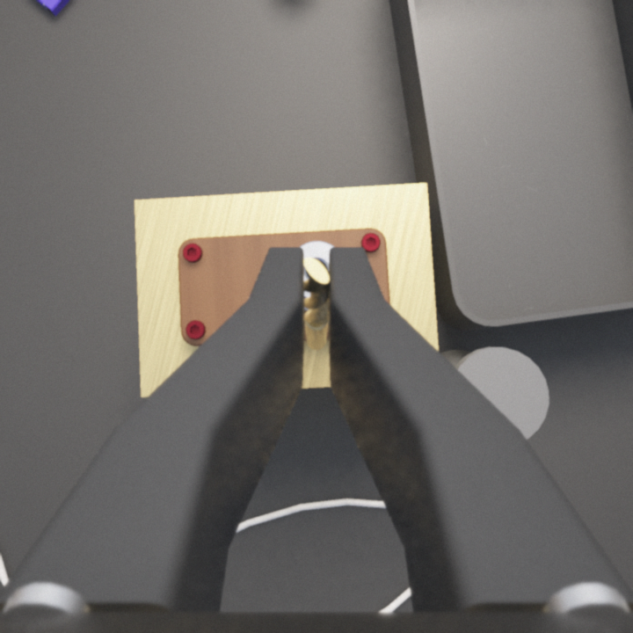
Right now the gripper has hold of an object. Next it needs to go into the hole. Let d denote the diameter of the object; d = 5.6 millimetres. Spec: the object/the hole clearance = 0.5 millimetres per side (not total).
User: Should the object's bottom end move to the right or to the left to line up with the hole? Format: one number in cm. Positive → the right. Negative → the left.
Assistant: 0.01
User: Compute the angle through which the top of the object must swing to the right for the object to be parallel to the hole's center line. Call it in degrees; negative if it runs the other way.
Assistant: -1
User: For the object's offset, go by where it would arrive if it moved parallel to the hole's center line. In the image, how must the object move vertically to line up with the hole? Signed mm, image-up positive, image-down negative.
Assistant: +21.1 mm
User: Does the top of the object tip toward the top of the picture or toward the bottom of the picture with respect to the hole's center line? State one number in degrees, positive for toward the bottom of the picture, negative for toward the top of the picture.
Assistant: -7
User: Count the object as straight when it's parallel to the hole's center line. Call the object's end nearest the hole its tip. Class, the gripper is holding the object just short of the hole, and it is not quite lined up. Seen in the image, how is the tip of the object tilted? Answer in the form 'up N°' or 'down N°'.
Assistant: down 7°
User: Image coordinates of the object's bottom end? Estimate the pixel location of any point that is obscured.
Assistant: (316, 340)
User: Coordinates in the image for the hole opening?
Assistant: (316, 270)
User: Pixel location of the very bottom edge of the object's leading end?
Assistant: (316, 348)
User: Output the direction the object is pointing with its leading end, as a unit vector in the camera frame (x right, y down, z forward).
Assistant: [0.00, 0.20, 0.98]
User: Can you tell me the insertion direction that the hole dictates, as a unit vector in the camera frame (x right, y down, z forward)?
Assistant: [0.02, 0.07, 1.00]
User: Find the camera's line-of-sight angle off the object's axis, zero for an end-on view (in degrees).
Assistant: 9 degrees
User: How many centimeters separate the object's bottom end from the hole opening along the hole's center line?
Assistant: Can't tell exactly when looking along the axis: probably 0.00 to 0.90 cm. A look from the side would settle it.
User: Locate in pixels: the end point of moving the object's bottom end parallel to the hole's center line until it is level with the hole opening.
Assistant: (316, 341)
